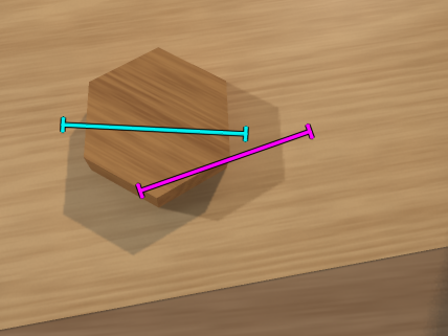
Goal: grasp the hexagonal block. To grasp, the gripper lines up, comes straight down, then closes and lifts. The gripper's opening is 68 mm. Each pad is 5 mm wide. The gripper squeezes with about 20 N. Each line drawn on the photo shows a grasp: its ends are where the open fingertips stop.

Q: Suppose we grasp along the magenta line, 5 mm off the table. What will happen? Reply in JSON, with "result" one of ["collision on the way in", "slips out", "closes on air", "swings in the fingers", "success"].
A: {"result": "collision on the way in"}
